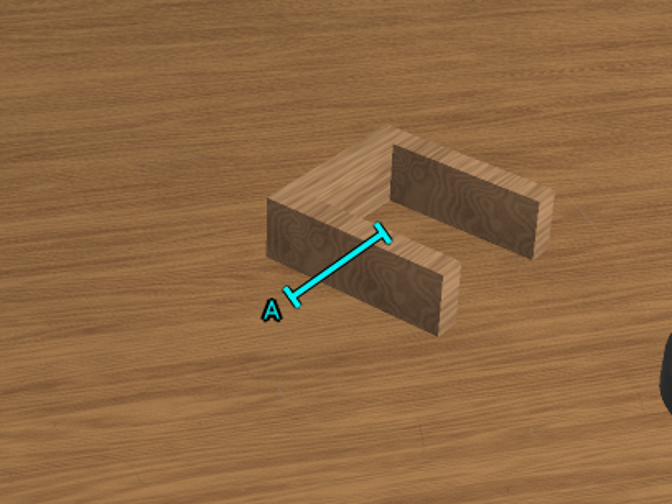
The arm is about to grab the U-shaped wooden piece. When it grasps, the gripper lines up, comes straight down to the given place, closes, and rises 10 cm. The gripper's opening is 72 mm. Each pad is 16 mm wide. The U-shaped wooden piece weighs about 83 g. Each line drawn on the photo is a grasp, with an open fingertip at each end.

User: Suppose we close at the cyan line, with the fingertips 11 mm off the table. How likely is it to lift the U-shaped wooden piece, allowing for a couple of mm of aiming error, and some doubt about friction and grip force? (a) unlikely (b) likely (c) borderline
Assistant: b
